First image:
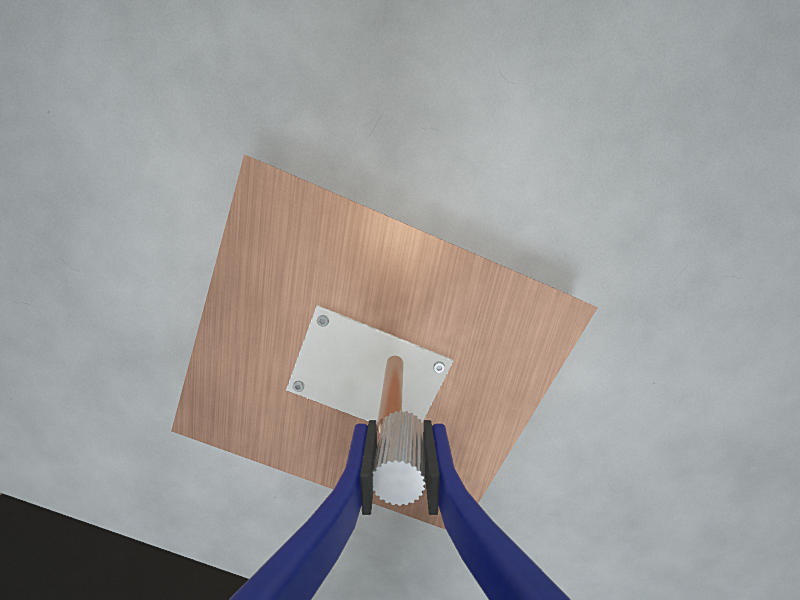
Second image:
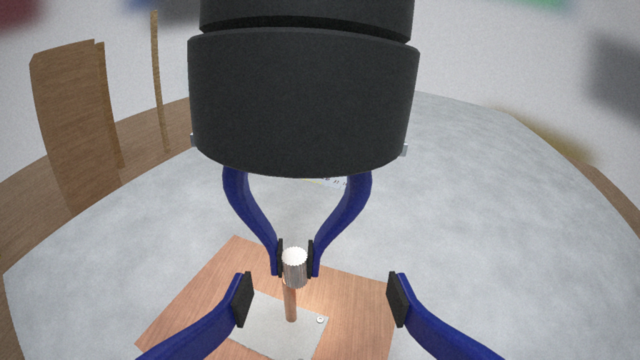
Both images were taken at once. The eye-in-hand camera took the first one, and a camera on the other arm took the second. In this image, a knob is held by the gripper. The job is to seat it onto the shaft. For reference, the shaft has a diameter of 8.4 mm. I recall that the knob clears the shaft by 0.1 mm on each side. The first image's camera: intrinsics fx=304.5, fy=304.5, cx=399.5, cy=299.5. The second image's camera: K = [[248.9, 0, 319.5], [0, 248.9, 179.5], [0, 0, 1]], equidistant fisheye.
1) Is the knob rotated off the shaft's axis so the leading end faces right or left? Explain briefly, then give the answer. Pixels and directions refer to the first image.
Leading end at (402, 429)
20 mm back along its center line: (398, 478)
If it were straight, that would be at (401, 478)
The difference has a component of 3.3 px left
At about 3.74 px/mm, that's 3.3 / 3.74 = 0.9 mm
Its tail end leans asin(0.9 / 20) = 3° that way, so its leading end points right
=> right
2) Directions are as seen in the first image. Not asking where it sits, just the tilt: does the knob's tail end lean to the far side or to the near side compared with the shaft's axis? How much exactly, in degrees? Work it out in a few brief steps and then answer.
If it were straight, the knob would be seen about 37° from end-on
It's seen about 37° from end-on
Its tail end leans 37 - 37 = 0°
=> 0°
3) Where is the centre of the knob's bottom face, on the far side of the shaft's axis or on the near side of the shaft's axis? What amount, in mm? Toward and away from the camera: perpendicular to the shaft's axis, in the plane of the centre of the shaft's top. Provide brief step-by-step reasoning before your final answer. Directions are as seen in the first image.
The first image: leading end at (402, 429), shaft at (388, 428)
The second image: leading end at (296, 279), shaft at (288, 280)
Let g be the gap along the axis, d the offset away from the first image's camera, and s the offset to the right in the first image
s ≈ 4.6 mm
In the first image it looks -0.2 mm out along the axis: 0.61 g + 0.79 d - 0.03 s = -0.2
In the second image it looks 0.1 mm out along the axis: 0.6 g - 0.79 d - 0.12 s = 0.1
Solving: g = 0.5 mm, d = -0.5 mm
=> 0.5 mm to the near side
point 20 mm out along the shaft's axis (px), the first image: (384, 477)
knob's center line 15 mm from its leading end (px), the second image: (294, 263)
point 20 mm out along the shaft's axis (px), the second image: (287, 258)
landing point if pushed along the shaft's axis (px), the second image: (296, 280)
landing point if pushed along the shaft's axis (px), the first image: (402, 428)
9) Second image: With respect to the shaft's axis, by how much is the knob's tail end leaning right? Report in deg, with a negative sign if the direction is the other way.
-3
